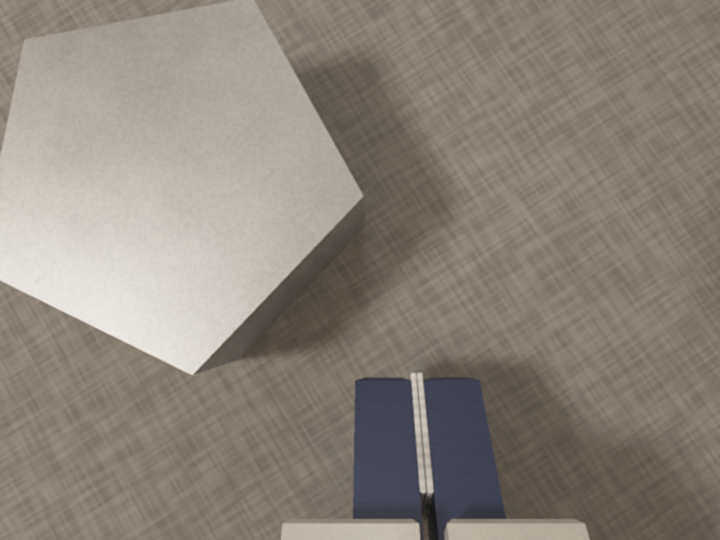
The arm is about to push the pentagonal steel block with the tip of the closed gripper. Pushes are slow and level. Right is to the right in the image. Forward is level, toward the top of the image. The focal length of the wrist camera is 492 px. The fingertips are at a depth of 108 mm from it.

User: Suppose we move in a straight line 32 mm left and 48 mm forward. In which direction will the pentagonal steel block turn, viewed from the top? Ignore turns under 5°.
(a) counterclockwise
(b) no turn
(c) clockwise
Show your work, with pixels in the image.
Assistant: The push goes from (414, 390) to (271, 176).
In the image, it goes mostly up.
The center of mass is at (191, 192).
The push's line passes right of the center of mass.
Pushing up, right of the center of mass, turns it counterclockwise.
Answer: a
